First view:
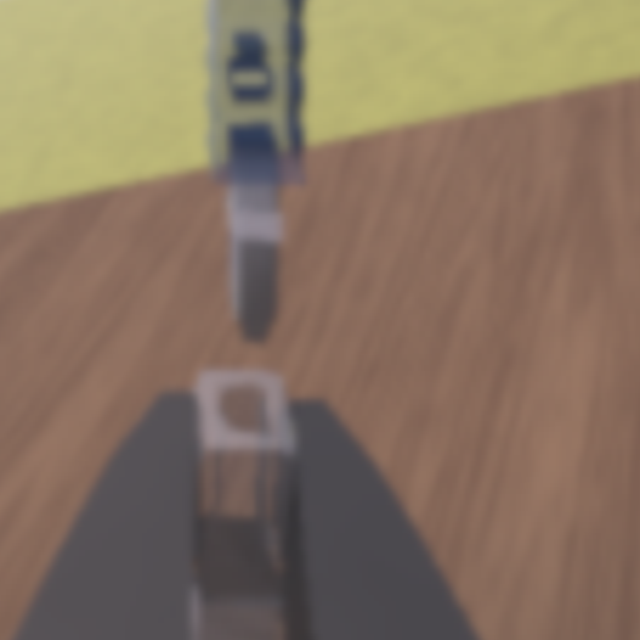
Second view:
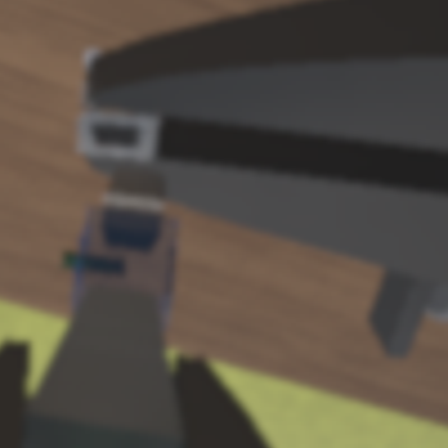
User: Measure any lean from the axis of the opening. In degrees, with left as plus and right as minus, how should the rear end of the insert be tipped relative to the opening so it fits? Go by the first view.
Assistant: -3°
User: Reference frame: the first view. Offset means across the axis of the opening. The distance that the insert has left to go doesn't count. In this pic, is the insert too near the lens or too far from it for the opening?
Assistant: Too near
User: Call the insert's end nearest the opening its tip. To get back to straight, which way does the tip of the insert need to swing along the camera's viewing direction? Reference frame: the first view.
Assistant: Away from the camera
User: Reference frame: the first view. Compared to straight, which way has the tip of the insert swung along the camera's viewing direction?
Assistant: Toward the camera
